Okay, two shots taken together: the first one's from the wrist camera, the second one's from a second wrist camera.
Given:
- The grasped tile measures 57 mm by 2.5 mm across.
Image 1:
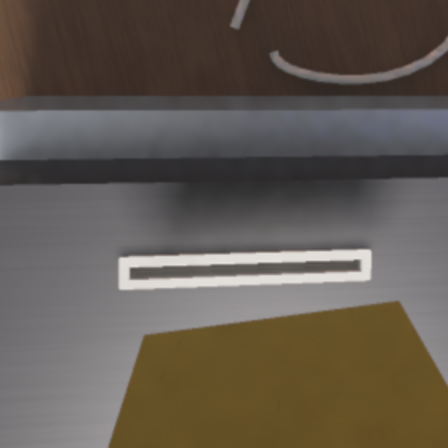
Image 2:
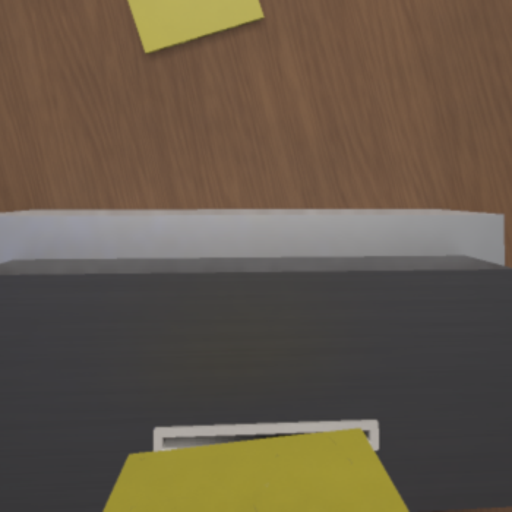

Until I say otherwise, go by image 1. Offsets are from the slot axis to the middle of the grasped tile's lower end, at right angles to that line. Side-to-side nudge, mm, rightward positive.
-6.2 mm

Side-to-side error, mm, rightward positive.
6.2 mm

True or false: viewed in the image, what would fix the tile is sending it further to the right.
False

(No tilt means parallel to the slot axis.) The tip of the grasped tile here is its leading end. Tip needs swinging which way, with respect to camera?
Away from the camera.

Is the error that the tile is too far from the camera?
Yes

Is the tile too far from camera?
Yes

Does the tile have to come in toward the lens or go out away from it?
in

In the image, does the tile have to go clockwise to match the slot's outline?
Yes.

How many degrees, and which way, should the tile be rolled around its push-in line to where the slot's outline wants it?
5° clockwise.

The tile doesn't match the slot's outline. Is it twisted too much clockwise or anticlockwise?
anticlockwise
